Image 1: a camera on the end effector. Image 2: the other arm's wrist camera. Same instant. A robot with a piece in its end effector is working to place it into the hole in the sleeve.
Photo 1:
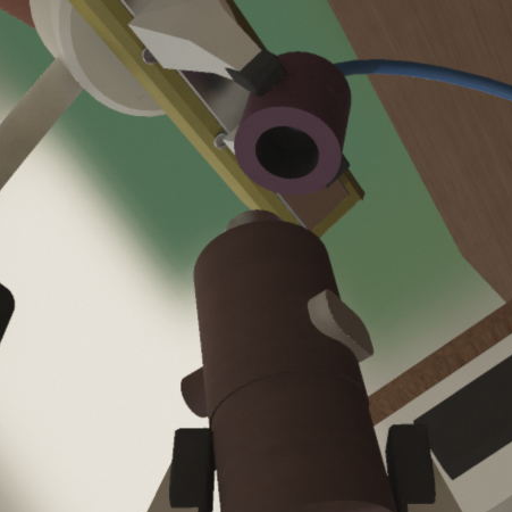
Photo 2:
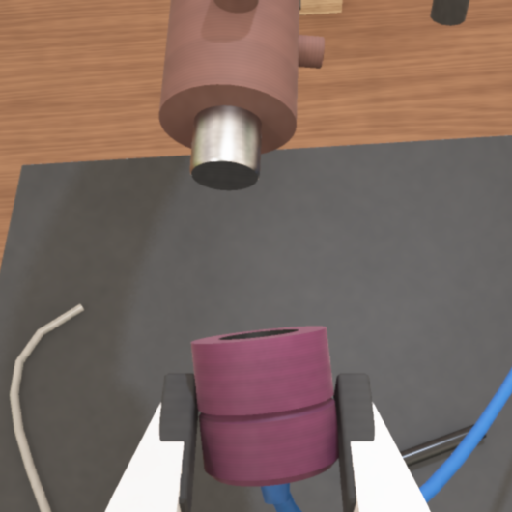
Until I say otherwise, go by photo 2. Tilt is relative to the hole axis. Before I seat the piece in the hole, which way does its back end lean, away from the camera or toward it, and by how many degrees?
Away from the camera, by 16 degrees.
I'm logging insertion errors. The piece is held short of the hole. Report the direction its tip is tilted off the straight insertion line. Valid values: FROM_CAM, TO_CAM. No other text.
TO_CAM
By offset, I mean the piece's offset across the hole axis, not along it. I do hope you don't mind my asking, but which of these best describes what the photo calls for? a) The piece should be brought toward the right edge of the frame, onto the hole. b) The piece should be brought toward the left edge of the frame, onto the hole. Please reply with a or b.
a
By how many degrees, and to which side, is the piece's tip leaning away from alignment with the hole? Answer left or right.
9 degrees, left
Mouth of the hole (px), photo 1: (287, 153)
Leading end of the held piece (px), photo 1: (254, 233)
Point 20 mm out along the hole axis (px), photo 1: (271, 211)
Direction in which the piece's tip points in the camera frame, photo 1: [-0.15, -0.74, 0.66]
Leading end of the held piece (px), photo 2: (224, 176)
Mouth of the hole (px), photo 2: (258, 334)
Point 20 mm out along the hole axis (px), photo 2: (246, 226)
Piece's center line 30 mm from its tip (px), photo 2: (233, 40)
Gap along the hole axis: 29.6 mm
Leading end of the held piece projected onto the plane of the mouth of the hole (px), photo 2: (241, 336)
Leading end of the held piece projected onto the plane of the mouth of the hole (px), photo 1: (279, 143)
